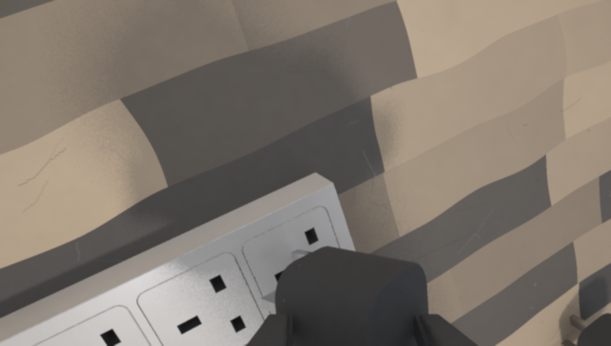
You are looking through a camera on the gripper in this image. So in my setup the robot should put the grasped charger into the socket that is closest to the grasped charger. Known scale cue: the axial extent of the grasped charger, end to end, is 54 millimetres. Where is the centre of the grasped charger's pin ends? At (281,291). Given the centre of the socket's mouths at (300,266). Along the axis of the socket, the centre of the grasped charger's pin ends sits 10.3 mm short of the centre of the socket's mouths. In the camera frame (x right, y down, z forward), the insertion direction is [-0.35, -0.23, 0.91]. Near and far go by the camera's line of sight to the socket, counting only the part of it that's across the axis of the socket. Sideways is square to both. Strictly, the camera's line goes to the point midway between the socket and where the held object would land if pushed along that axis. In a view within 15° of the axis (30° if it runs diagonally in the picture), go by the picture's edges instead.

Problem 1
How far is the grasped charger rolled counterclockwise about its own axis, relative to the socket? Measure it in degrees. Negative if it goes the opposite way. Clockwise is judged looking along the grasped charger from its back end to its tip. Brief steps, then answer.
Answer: Across its tip, its midline runs from (277,257) to (285,323)
Matched to the socket, that would run from (269,263) to (292,317)
So it's rolled about 18° clockwise
Answer: -18

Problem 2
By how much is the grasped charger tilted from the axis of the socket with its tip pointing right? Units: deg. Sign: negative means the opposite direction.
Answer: -28
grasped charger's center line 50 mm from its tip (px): (391,326)
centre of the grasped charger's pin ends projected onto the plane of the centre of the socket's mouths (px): (274,278)
